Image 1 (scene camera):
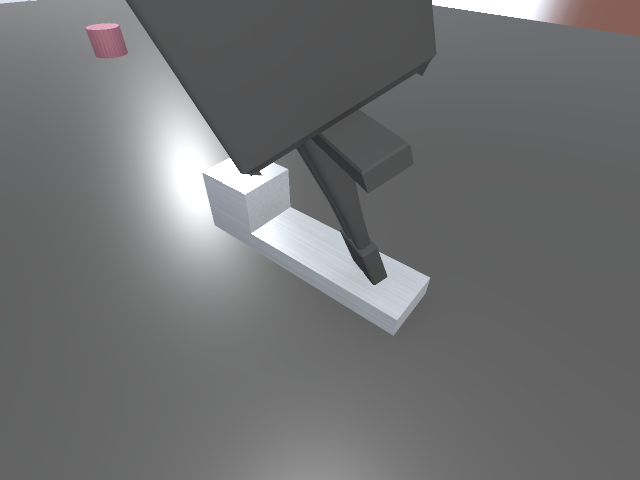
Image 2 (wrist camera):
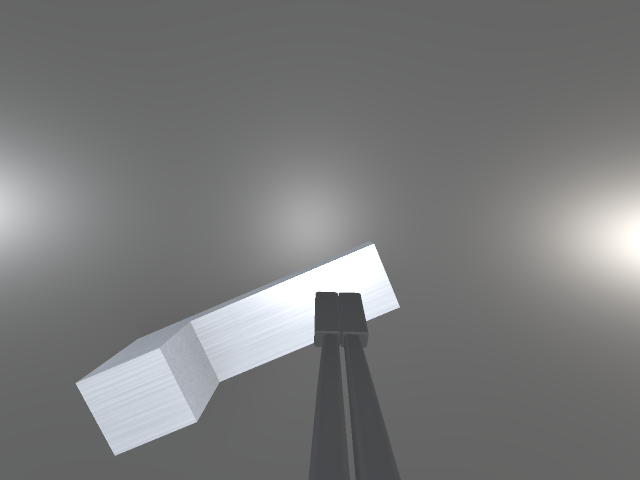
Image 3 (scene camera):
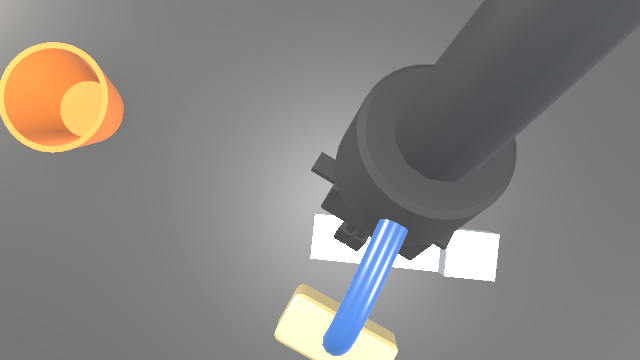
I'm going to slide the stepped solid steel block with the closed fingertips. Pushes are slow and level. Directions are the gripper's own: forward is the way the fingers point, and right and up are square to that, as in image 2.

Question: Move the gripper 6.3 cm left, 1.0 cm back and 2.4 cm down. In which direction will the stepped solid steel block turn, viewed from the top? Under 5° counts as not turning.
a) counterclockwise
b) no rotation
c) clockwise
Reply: b
